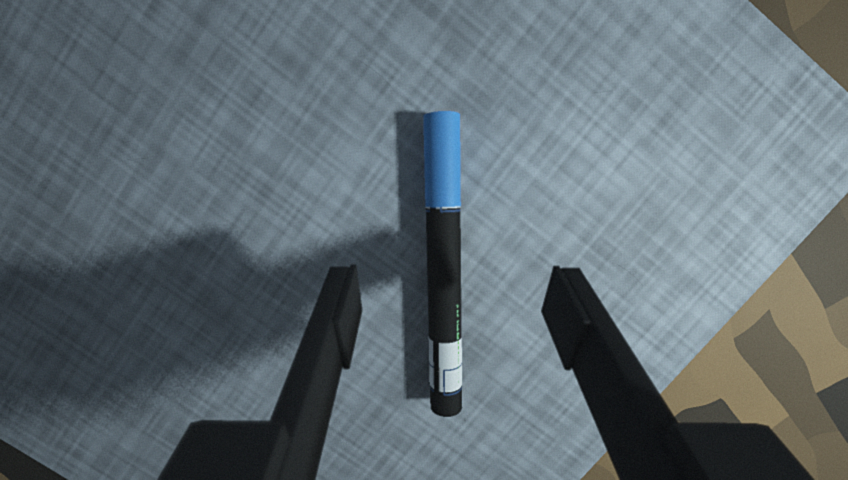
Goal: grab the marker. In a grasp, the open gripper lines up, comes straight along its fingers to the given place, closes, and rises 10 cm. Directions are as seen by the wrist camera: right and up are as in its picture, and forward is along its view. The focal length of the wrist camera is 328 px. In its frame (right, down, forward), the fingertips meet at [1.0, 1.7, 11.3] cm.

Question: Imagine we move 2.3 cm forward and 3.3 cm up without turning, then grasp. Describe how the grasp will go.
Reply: The fingers miss it, and close on air.

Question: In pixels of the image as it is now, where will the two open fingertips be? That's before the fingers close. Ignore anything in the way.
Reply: [369, 199] and [524, 200]

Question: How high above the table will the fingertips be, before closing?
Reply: 2.3 cm

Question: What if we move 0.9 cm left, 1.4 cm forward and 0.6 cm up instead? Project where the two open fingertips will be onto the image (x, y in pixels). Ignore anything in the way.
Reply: [343, 266] and [508, 266]

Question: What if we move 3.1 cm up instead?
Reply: [359, 197] and [546, 198]
